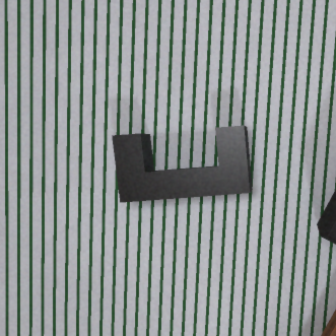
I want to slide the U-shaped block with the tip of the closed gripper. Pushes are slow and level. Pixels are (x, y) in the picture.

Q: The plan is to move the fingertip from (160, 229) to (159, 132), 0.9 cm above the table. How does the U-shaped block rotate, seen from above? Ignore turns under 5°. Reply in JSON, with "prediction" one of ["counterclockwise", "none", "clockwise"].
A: {"prediction": "clockwise"}
